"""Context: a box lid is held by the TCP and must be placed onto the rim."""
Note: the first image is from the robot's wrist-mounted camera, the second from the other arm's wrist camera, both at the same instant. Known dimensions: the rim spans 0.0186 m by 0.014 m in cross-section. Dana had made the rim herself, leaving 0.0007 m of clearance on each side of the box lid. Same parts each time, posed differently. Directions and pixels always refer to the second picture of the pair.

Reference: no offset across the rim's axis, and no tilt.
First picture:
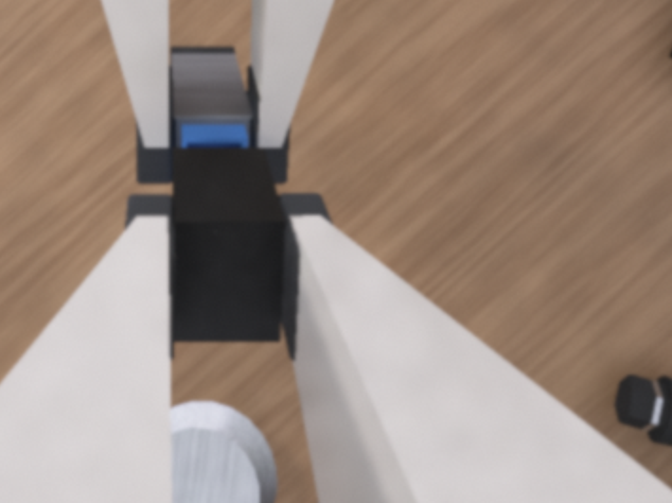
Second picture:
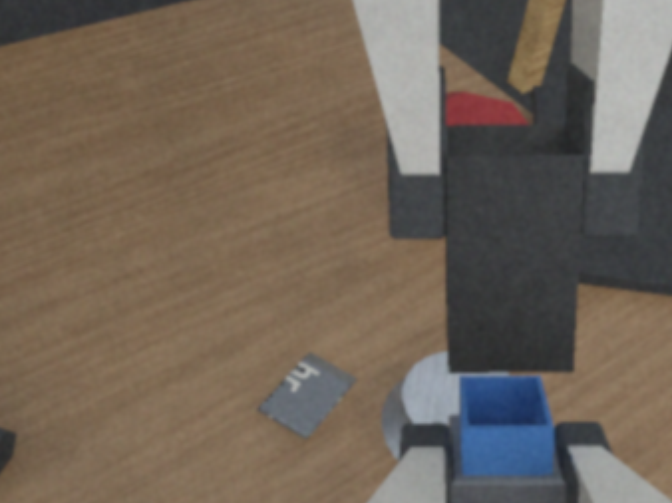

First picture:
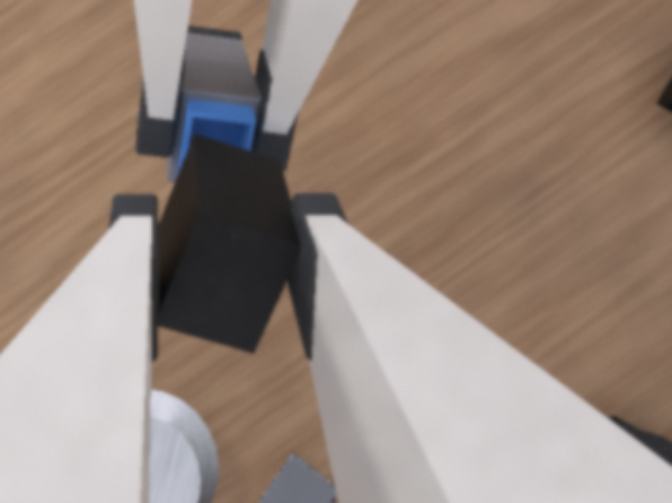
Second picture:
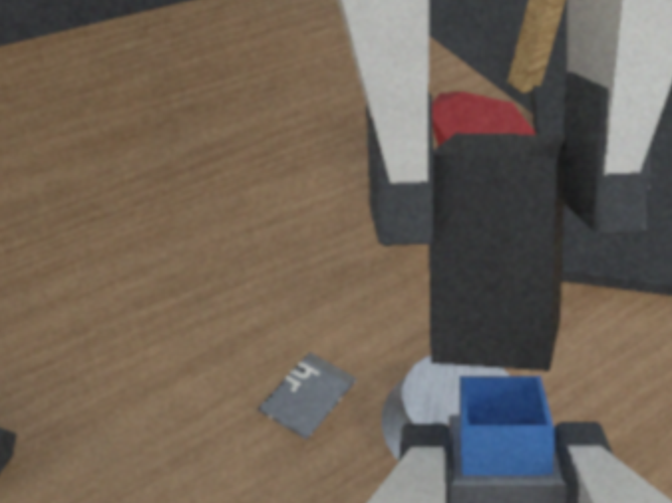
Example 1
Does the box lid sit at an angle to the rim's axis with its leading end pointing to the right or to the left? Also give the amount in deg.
0 degrees
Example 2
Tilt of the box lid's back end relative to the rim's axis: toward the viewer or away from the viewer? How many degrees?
3 degrees away
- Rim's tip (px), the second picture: (504, 400)
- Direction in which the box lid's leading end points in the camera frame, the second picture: [0.01, 0.96, 0.29]
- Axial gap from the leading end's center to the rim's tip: 8.4 mm

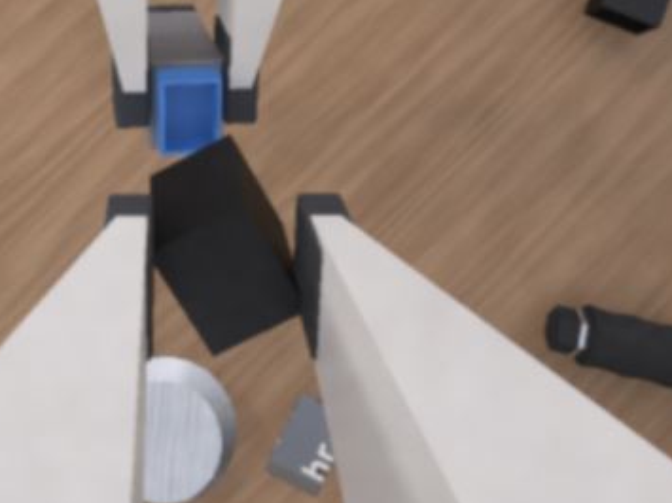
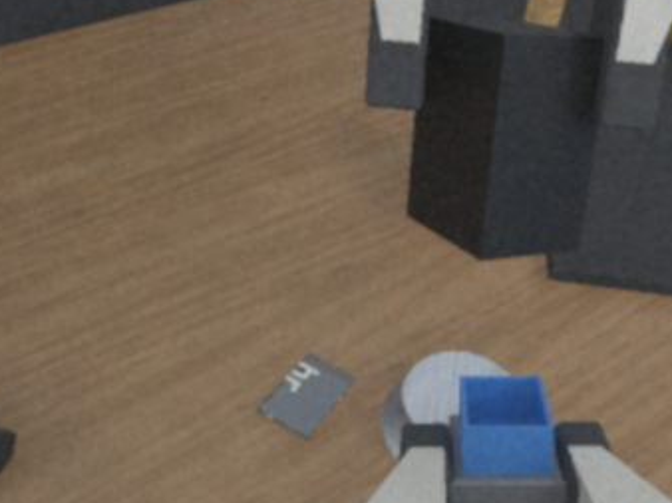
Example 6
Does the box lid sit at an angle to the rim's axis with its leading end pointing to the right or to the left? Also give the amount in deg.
6 degrees left
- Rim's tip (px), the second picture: (504, 400)
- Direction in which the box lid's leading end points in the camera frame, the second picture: [-0.09, 0.94, 0.34]
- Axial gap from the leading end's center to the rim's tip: 26.0 mm
